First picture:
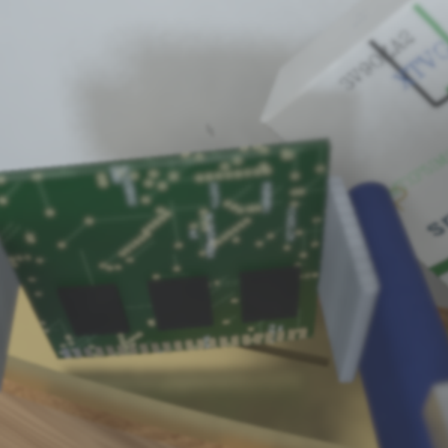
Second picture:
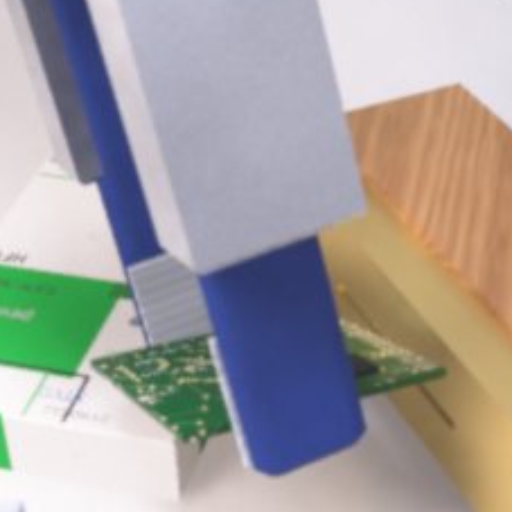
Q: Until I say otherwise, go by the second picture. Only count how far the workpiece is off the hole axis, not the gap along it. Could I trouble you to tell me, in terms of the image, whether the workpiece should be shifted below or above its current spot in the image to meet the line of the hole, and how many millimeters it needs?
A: Below, 3.1 mm

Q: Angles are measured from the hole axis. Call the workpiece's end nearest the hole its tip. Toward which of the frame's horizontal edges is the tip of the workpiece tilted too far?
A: Toward the bottom edge

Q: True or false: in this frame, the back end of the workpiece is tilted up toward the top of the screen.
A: True

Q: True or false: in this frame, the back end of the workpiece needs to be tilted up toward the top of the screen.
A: False

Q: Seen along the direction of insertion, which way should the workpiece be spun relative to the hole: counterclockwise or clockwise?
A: It should be spun clockwise.

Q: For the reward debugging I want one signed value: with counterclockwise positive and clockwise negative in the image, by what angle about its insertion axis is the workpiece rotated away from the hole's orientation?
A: 21°

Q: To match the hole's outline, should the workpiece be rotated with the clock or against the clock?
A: with

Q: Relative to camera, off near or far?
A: Near

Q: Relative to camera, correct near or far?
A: Far

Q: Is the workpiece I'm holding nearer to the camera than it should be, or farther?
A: It's nearer than it should be.

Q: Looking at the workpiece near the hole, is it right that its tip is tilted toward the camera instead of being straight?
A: No

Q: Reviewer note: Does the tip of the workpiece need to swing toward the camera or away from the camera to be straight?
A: The tip needs to swing 6° toward the camera.

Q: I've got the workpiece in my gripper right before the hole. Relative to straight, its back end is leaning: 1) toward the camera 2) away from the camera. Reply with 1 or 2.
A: 1
